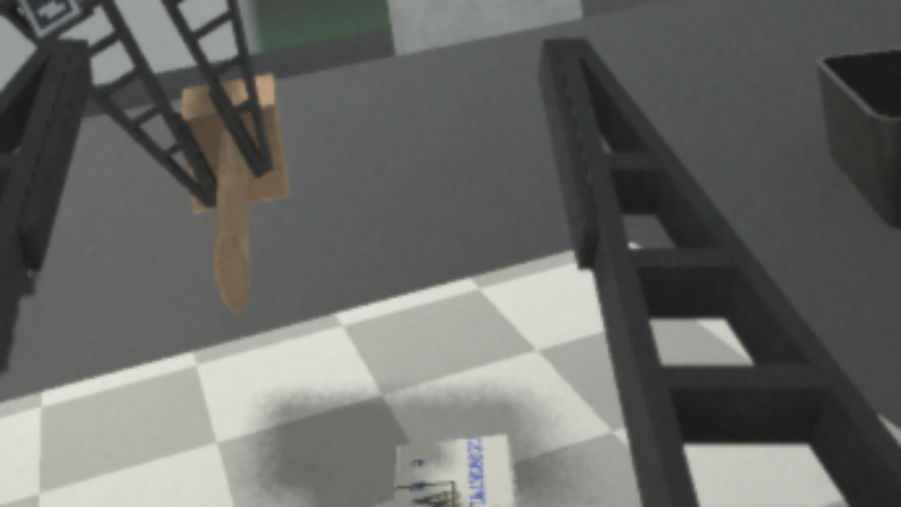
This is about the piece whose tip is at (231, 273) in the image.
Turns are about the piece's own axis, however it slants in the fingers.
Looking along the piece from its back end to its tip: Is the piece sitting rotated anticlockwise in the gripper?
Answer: yes
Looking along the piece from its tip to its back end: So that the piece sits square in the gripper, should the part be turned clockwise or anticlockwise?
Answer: anticlockwise
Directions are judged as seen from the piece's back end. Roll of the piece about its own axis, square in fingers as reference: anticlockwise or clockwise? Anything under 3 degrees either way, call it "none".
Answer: anticlockwise
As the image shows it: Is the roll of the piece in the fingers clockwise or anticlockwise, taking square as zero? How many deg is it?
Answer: clockwise, 23 degrees
